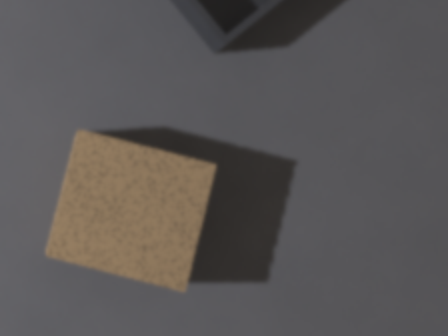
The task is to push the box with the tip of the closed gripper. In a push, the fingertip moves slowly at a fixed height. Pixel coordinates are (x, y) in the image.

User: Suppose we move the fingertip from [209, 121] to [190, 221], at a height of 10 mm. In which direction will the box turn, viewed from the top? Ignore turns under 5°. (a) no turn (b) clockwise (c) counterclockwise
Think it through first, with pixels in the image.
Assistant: In the image, it goes mostly down.
The center of mass is at [128, 208].
The push's line passes right of the center of mass.
Pushing down, right of the center of mass, turns it clockwise.
Answer: b
